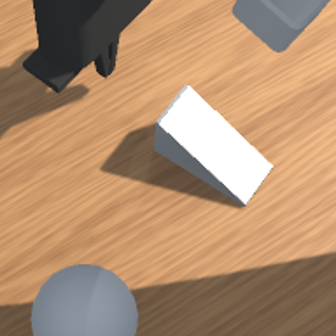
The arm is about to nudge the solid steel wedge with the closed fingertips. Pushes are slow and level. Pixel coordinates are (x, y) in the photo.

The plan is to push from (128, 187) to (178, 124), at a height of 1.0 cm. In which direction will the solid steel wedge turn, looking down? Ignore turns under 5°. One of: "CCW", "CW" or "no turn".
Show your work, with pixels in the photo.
In the photo, it goes mostly up.
The center of mass is at (201, 142).
The push's line passes left of the center of mass.
Pushing up, left of the center of mass, turns it clockwise.
Answer: CW
